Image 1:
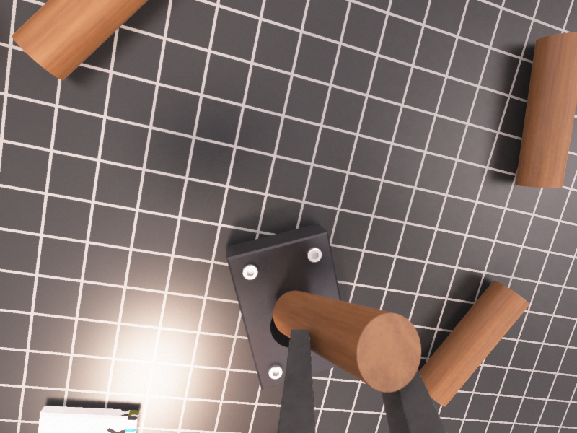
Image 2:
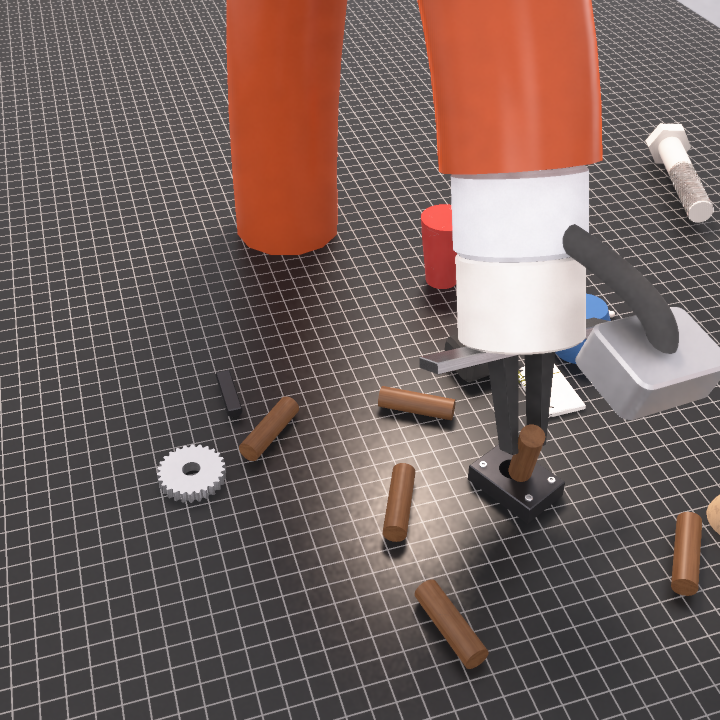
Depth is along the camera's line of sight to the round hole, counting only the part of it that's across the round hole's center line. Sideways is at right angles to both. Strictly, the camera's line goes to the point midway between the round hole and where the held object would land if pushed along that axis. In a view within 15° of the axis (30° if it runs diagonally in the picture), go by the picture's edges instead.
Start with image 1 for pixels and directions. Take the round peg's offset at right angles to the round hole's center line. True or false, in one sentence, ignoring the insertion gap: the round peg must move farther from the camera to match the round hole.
True, it must move farther from the camera.
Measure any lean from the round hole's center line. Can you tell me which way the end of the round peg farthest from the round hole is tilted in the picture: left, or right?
Right
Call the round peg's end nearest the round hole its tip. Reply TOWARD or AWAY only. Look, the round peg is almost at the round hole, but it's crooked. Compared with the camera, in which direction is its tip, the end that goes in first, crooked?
AWAY
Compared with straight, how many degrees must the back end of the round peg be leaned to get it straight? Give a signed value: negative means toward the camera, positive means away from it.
+12.6°
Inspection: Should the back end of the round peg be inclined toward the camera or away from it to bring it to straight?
The back end should be inclined 12.6° away from the camera.
